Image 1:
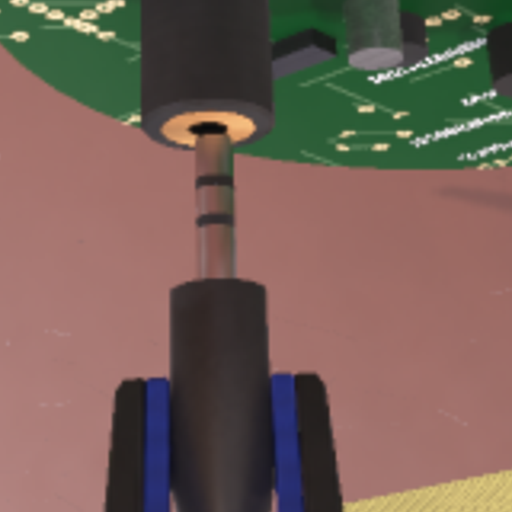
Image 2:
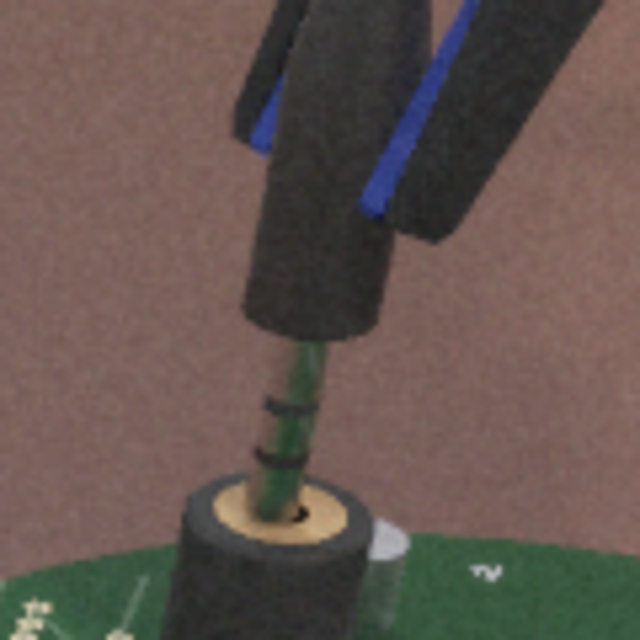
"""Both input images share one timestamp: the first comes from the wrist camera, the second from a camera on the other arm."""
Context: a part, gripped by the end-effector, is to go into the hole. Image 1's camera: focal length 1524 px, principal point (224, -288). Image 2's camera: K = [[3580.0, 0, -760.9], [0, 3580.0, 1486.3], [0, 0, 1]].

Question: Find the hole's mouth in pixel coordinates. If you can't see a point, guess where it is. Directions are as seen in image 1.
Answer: (208, 128)
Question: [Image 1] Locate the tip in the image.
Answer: (213, 135)
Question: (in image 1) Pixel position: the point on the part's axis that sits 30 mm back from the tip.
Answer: (223, 497)
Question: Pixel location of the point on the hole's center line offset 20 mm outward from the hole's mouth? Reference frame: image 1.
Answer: (214, 359)
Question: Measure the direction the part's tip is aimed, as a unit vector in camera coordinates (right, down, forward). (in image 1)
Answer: [-0.03, -0.81, 0.59]
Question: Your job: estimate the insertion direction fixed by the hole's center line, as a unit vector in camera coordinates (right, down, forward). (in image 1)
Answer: [-0.03, -0.81, 0.59]
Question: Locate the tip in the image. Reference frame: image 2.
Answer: (268, 517)
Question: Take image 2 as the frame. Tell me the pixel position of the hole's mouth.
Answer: (280, 511)
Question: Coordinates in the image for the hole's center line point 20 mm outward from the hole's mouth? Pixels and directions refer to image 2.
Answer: (340, 214)
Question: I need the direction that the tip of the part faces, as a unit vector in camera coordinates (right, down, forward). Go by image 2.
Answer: [0.01, 0.73, 0.68]
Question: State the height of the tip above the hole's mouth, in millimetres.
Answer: 0.2 mm
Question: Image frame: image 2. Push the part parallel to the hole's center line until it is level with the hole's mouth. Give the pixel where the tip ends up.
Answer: (268, 519)
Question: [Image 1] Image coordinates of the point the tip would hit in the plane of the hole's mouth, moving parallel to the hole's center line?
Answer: (213, 133)
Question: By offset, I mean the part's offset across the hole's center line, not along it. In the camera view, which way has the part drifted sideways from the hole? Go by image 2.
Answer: To the left
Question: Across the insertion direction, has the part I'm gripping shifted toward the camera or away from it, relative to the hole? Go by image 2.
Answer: It has shifted toward the camera.
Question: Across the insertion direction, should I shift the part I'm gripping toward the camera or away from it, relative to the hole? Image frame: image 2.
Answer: I should shift it away from the camera.
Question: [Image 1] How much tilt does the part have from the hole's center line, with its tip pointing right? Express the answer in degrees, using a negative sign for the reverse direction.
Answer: 0.0
